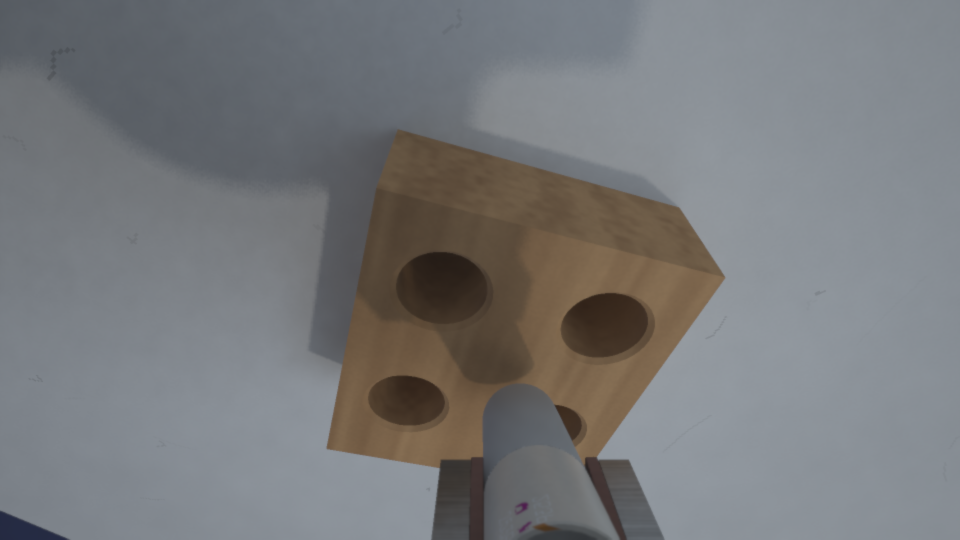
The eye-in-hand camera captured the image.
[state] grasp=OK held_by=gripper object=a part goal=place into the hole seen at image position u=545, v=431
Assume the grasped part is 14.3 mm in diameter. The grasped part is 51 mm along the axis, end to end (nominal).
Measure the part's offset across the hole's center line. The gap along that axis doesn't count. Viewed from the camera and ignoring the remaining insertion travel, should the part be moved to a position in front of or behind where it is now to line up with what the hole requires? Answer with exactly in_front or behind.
behind
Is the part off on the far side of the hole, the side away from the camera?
No
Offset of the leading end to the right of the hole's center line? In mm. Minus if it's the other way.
-5.0
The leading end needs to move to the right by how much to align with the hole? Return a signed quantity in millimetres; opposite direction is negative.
5.0
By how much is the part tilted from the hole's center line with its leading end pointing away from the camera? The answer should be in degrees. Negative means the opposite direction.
34
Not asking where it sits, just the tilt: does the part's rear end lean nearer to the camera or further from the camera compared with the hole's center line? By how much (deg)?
nearer, 34°
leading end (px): [519, 419]
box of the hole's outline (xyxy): [508, 407, 582, 453]
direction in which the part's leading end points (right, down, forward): [0.00, -0.03, 1.00]
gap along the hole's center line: 10.4 mm
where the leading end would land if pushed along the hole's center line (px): [516, 378]
